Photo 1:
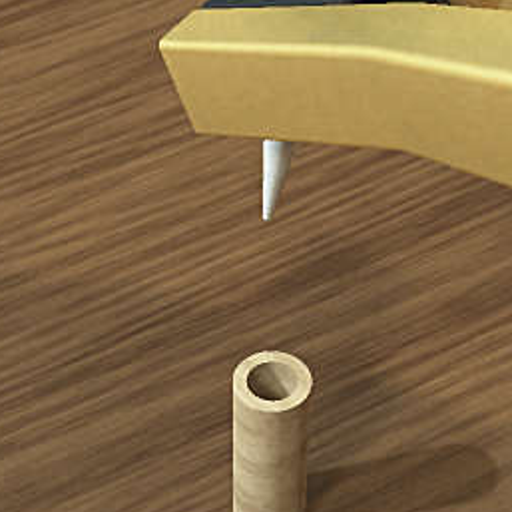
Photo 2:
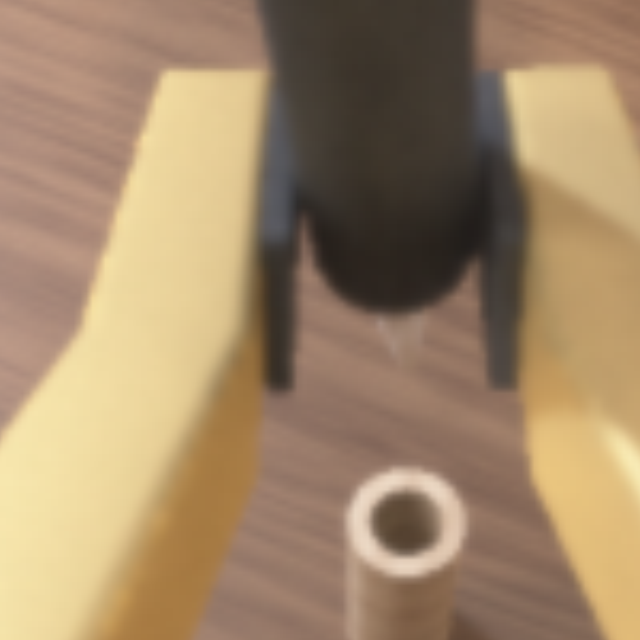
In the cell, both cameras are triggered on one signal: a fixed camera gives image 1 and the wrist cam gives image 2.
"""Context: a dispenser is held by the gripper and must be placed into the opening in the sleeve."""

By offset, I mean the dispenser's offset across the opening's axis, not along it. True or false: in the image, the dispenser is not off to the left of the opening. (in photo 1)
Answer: False

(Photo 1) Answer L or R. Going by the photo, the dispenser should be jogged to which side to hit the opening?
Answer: R

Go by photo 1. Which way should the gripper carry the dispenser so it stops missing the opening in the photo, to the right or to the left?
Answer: It should carry it to the right.

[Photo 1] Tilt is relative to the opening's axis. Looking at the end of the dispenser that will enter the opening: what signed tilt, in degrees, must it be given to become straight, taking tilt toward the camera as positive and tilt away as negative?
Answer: 8°

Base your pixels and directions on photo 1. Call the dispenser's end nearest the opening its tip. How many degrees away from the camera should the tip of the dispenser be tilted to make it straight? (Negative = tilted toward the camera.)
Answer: -8°

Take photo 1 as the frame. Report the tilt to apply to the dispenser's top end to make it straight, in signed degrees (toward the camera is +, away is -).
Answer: -8°

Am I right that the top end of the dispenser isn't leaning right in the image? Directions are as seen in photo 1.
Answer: No

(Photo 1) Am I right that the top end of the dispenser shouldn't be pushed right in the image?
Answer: Yes
